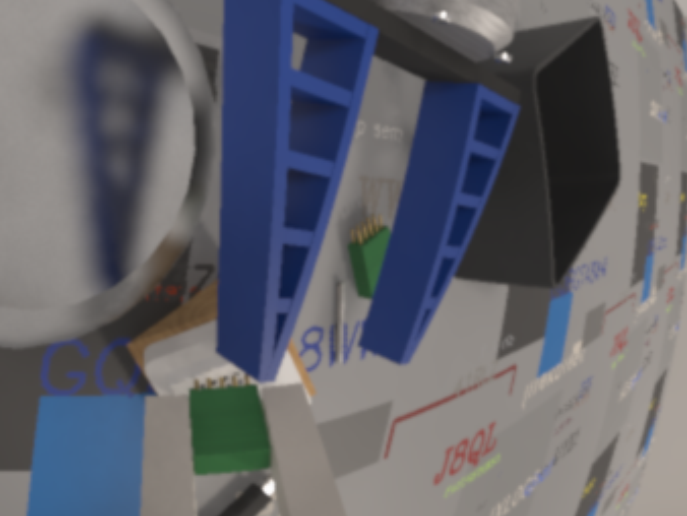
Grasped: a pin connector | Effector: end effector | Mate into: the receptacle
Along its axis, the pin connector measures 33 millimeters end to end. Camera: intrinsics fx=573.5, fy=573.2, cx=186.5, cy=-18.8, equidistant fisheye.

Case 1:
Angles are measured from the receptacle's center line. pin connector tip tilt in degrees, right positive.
4.7

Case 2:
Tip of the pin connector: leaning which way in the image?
Right

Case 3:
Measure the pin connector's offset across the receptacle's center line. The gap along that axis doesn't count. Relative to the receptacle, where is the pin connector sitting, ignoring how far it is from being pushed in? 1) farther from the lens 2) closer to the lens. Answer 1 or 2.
2

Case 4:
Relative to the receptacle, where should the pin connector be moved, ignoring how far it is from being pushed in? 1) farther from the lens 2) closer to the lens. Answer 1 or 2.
1

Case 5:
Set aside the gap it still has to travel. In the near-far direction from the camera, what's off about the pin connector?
It's too near the camera.

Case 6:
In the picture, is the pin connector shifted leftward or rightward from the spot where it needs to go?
It's shifted rightward.

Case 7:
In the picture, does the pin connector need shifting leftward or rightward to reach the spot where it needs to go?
It needs shifting leftward.

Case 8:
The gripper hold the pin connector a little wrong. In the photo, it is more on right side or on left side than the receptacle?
Right side

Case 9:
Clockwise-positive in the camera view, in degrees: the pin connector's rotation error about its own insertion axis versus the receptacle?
18.7°

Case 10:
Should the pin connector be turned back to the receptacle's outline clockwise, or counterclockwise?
counterclockwise

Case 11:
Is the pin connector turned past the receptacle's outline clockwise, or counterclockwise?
clockwise
